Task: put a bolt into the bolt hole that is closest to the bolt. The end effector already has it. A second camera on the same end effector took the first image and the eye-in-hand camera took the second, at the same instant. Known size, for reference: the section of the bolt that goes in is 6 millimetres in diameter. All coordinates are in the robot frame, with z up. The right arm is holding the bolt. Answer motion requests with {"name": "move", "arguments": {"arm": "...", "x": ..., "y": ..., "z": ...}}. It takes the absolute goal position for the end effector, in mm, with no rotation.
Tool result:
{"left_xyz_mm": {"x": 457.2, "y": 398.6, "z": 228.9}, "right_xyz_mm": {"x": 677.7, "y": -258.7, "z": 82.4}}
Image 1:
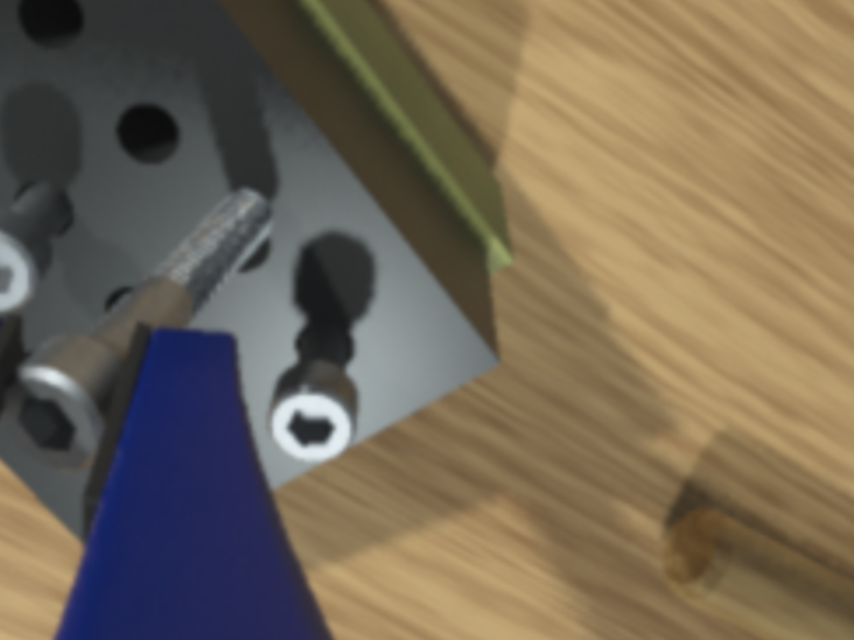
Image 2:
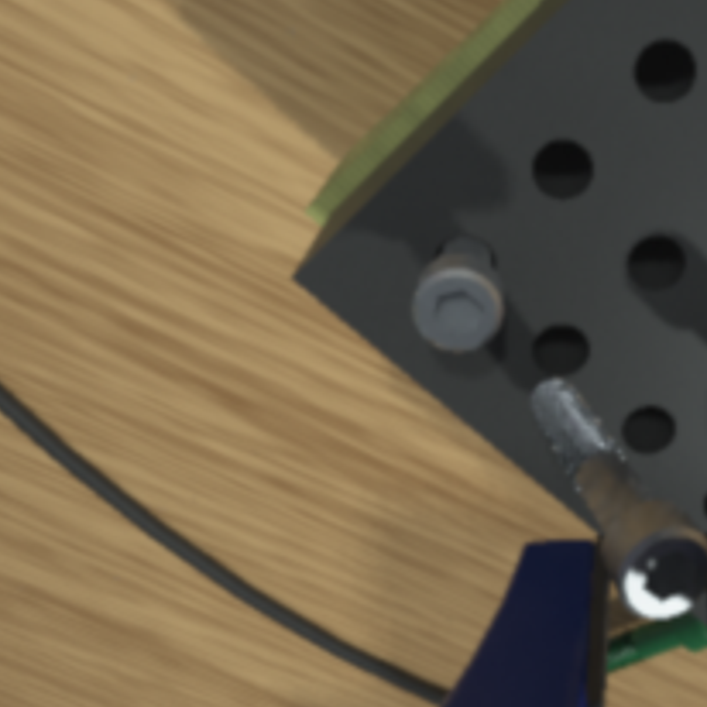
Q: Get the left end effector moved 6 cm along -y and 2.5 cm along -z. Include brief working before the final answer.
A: Now at {"x": 457.2, "y": 398.6, "z": 228.9}
Move by {"x": 0.0, "y": -60.0, "z": -25.0}
x: 457.2 + 0.0 = 457.2
y: 398.6 - 60.0 = 338.6
z: 228.9 - 25.0 = 203.9
=> {"name": "move", "arguments": {"arm": "left", "x": 457.2, "y": 338.6, "z": 203.9}}
